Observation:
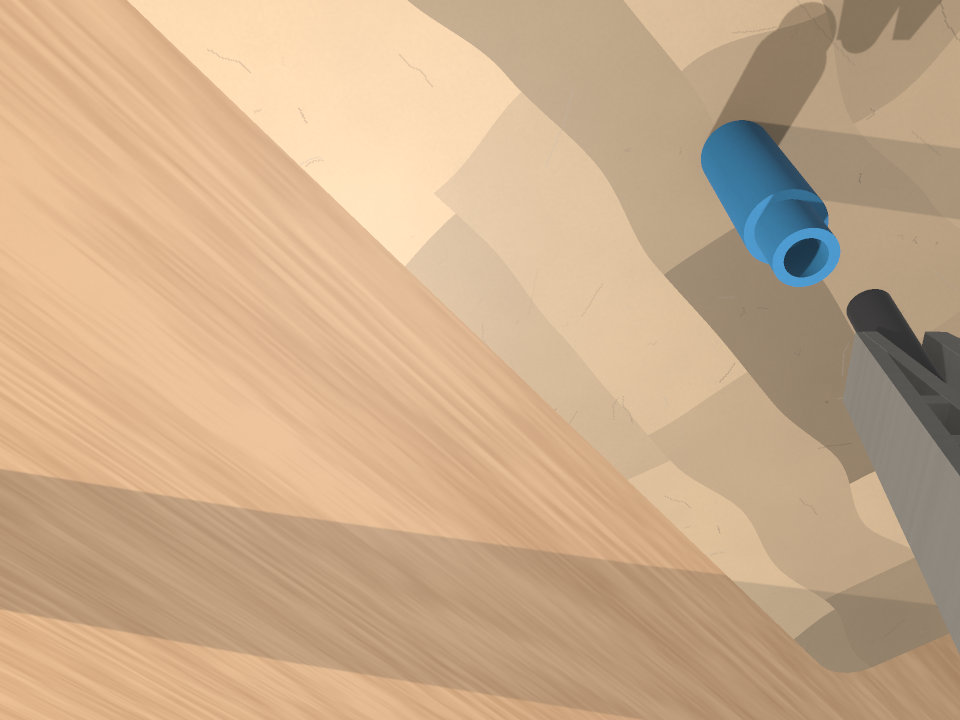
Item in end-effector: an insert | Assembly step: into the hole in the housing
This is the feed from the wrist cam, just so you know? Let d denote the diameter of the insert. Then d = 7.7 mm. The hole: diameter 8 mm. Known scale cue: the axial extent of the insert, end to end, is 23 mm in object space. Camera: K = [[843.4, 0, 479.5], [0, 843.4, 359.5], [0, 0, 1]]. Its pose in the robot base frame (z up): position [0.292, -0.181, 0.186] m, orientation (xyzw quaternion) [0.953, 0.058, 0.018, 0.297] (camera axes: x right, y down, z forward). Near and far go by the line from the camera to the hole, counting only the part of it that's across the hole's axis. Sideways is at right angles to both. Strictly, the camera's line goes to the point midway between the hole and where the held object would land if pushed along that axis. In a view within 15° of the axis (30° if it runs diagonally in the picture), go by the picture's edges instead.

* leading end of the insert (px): (869,307)
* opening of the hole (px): (806,258)
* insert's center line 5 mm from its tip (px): (879,324)
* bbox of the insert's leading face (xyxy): [846, 288, 892, 324]
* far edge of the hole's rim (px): (816,272)
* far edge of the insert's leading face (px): (878,320)
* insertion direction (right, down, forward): [0.00, -0.57, 0.82]
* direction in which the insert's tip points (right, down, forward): [0.02, -0.63, 0.78]
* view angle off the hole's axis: 34°
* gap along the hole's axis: 9 mm
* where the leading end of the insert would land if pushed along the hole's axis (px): (850,281)
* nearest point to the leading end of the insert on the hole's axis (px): (823,283)
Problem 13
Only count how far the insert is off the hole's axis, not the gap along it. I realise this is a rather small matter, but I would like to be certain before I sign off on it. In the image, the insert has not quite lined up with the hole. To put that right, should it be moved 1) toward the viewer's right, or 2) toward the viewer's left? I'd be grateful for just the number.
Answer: 2
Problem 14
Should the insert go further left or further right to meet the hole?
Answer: left
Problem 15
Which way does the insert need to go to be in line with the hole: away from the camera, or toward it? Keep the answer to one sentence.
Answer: It needs to go toward the camera.
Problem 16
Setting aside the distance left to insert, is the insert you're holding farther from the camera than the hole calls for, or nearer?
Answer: Farther
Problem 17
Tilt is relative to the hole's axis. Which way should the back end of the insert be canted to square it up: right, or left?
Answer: It should be canted right.
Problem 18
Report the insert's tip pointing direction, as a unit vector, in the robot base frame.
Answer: [0.01, 0.07, -1.00]
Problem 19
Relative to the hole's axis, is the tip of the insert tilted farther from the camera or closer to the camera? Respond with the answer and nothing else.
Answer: closer
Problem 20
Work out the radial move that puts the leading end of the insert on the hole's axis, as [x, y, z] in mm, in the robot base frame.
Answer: [-9.6, 3.6, 0.0]
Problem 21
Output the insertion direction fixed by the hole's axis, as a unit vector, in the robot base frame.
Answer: [0.00, 0.00, -1.00]
